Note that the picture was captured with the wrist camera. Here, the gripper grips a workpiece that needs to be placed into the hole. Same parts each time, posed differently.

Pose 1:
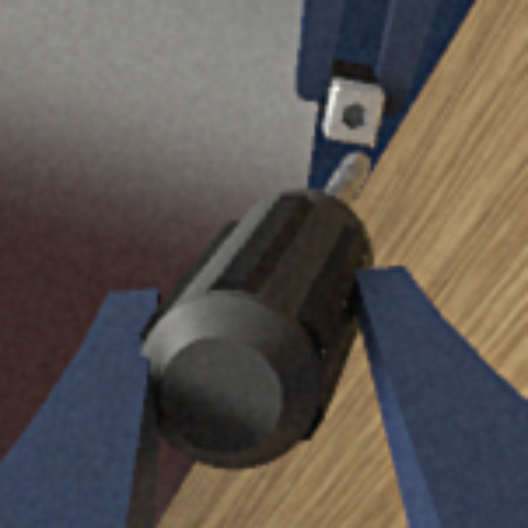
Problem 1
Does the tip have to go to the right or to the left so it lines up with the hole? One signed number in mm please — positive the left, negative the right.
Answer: -0.7

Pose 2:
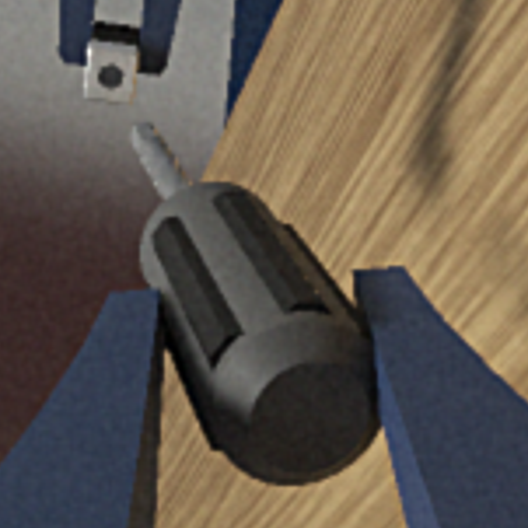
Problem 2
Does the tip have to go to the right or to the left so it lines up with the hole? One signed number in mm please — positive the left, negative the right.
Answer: 5.6

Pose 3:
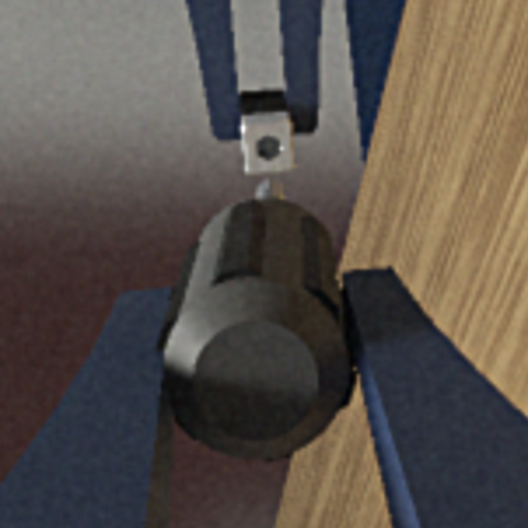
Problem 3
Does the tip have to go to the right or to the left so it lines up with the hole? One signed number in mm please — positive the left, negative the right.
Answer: -0.5

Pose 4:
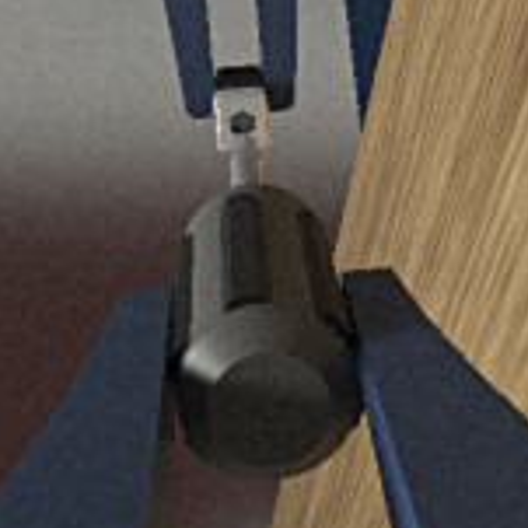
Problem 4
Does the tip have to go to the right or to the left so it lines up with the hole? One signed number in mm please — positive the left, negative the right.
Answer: 0.0

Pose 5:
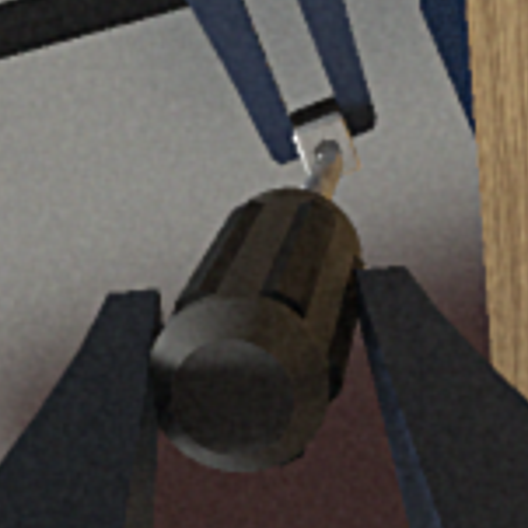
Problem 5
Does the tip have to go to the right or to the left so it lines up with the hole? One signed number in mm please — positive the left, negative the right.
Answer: 0.0

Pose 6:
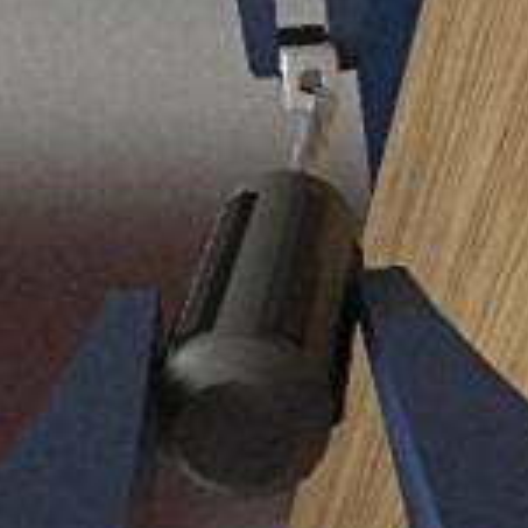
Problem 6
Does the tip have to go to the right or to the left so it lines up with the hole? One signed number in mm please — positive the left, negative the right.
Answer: 1.5

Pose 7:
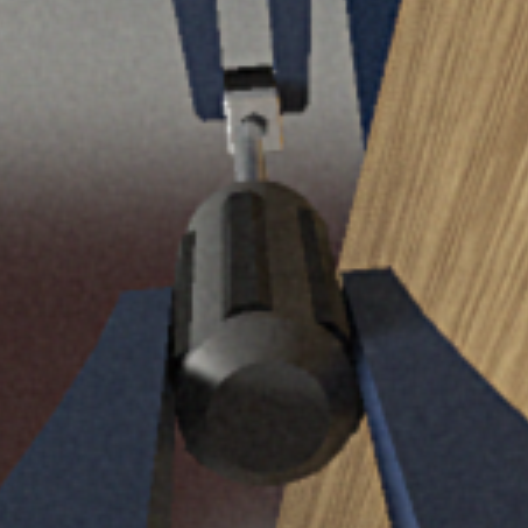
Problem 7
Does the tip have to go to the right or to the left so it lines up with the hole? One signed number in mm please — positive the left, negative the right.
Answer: -1.1

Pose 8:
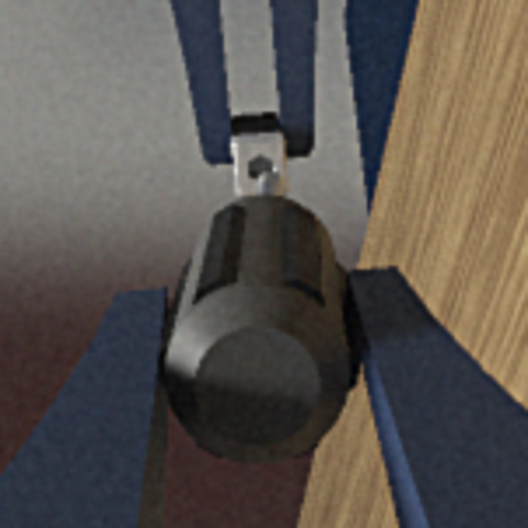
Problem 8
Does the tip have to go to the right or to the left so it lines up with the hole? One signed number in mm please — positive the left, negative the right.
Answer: 1.3
